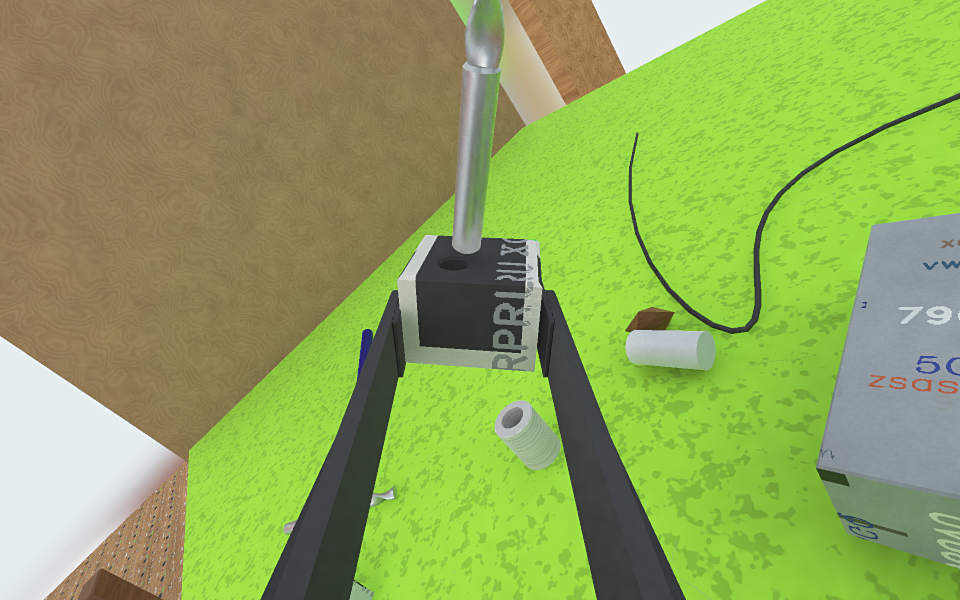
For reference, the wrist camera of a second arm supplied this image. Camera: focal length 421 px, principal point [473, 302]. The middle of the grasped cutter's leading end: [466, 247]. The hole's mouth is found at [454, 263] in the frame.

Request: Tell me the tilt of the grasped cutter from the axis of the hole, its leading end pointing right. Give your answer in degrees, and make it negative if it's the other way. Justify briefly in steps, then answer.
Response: Leading end at [466, 247]
30 mm back along its center line: [476, 124]
If it were straight, that would be at [465, 114]
The difference has a component of 10.3 px right
At about 4.86 px/mm, that's 10.3 / 4.86 = 2.1 mm
Its rear end leans asin(2.1 / 30) = 4° that way, so its leading end points left
=> -4

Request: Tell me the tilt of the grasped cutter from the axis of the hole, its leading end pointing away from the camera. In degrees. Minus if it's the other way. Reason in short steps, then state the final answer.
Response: If it were straight, the grasped cutter would be seen about 69° from end-on
It's seen about 54° from end-on
Its rear end leans 69 - 54 = 15° towards the camera, so its leading end points away from the camera
=> 15

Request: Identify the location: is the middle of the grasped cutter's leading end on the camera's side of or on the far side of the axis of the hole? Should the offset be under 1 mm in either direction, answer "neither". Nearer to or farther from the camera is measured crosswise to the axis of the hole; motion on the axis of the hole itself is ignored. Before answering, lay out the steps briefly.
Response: Leading end at [466, 247], hole at [454, 263]
Gap along the axis ≈ 3.3 mm
Pushed straight in, it lands at [466, 259]
Its miss has a component of 3.5 px away from the camera
Scale that way ≈ 1.58 px/mm
Offset = 3.5 / 1.58 = 2.2 mm
=> Far side
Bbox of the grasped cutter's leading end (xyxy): [454, 240, 477, 253]
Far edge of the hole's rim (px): [454, 257]
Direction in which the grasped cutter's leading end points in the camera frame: [-0.08, 0.72, 0.69]
